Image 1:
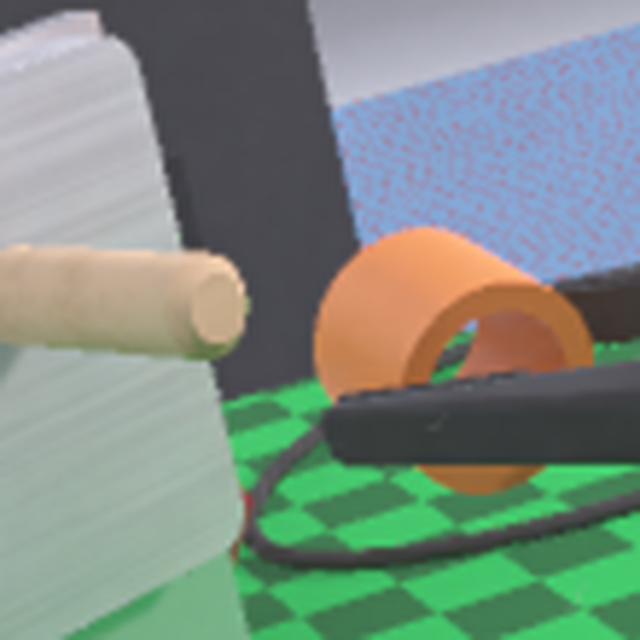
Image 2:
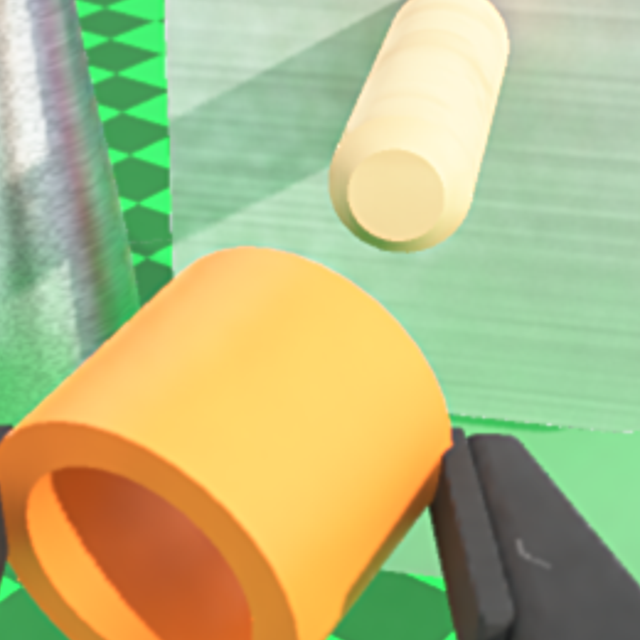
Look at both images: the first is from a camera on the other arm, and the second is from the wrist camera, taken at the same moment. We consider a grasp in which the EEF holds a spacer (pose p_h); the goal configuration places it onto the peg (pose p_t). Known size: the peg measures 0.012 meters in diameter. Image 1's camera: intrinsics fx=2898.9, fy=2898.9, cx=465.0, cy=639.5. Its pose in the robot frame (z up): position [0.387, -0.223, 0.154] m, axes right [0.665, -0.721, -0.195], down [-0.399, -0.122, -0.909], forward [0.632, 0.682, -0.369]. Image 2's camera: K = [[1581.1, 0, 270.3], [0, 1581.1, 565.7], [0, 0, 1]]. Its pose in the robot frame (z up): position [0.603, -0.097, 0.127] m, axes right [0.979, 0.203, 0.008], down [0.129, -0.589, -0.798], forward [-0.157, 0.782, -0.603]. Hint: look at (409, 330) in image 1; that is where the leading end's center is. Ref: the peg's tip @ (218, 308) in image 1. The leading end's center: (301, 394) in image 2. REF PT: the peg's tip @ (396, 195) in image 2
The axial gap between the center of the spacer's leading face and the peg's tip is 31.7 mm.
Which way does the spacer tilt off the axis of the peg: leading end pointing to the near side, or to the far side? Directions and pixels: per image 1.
Far side
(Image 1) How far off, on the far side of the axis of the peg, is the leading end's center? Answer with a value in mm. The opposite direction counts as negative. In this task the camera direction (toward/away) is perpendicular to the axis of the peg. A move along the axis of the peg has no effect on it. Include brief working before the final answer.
Image 1: leading end at (409, 330), peg at (218, 308)
Image 2: leading end at (301, 394), peg at (396, 195)
Let g be the gap along the axis, d the offset away from image 1's camera, and s the offset downward in image 1
s ≈ 1.0 mm
In image 1 it looks 19.9 mm out along the axis: 0.66 g + 0.75 d = 19.9
In image 2 it looks -1.6 mm across the axis (right is positive): 0.99 d - 0.13 s = -1.6
Solving: g = 31.8 mm, d = -1.5 mm
Final answer: -1.5
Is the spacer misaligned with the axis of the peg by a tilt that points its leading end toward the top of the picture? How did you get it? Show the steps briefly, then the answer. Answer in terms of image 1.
Leading end at (409, 330)
10 mm back along its center line: (454, 360)
If it were straight, that would be at (478, 335)
The difference has a component of 26.4 px toward the bottom of the picture
At about 9.88 px/mm, that's 26.4 / 9.88 = 2.7 mm
Its tail end leans asin(2.7 / 10) = 16° that way, so its leading end points toward the top of the picture
Final answer: Yes
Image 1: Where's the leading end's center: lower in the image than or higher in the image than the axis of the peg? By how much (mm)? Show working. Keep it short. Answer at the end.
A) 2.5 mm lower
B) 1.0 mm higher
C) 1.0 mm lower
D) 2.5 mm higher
Leading end at (409, 330), peg at (218, 308)
Gap along the axis ≈ 31.7 mm
Pushed straight on, it lands at (208, 316)
Its miss has a component of 8.9 px toward the bottom of the picture
Scale that way ≈ 8.98 px/mm
Offset = 8.9 / 8.98 = 1.0 mm
Final answer: C
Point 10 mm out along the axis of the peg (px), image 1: (279, 312)
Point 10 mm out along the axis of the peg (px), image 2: (377, 249)
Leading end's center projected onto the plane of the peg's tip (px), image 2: (374, 198)
